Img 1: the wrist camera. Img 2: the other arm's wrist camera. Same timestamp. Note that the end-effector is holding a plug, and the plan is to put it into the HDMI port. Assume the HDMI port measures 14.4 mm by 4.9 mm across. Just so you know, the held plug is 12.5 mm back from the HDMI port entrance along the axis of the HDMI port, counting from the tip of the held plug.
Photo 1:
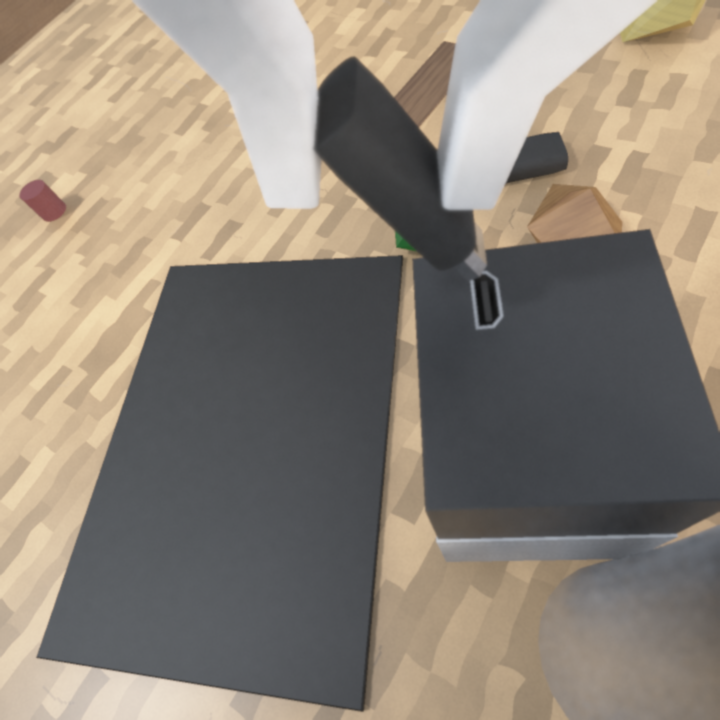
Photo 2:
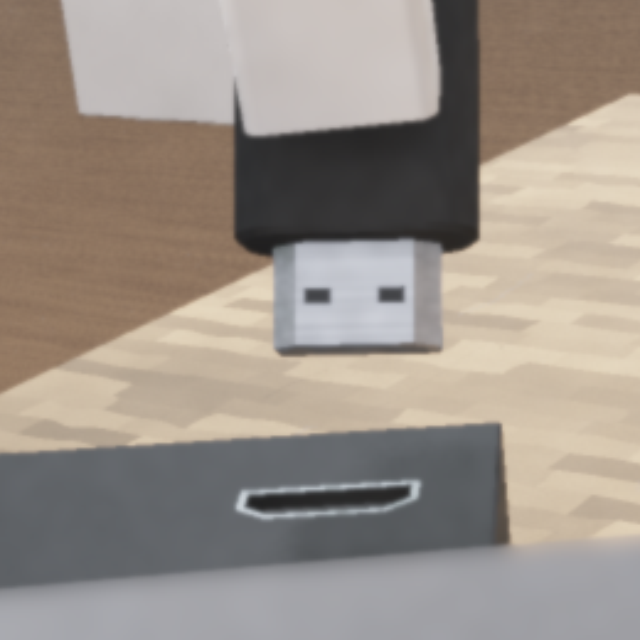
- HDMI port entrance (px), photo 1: (486, 298)
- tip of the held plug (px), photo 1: (475, 252)
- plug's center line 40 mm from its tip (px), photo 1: (351, 120)
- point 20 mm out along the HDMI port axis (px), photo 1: (487, 241)
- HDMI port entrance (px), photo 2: (327, 500)
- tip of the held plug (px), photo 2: (357, 351)
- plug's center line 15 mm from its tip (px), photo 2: (356, 173)
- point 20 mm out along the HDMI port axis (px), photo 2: (301, 275)
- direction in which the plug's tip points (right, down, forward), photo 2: [0.00, 1.00, -0.04]
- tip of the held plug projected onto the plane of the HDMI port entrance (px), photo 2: (371, 489)
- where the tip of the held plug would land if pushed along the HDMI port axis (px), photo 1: (476, 286)
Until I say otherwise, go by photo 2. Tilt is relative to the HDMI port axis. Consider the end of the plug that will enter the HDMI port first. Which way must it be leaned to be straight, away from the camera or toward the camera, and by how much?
Away from the camera, 28°
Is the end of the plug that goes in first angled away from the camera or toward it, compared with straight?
toward
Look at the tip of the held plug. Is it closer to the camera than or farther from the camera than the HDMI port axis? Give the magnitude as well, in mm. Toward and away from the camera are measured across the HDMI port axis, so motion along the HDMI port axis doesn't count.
farther, 1.5 mm
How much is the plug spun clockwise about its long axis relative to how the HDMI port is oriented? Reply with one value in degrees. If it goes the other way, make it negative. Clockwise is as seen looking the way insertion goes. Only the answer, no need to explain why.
0
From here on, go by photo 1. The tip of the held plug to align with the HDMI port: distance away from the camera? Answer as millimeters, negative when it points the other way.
-3.5
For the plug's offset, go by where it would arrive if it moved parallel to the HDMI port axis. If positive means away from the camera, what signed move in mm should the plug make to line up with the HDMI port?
-3.5 mm
